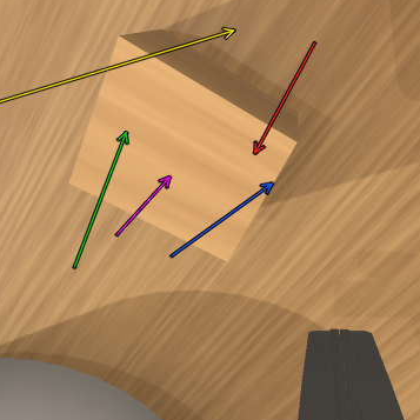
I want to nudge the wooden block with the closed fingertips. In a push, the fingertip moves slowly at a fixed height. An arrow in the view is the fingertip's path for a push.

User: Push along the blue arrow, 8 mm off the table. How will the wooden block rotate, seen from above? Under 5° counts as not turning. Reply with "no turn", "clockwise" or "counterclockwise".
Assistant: counterclockwise

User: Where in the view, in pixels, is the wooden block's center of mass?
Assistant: (194, 144)

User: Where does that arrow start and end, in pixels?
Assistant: From (171, 256) to (271, 183)
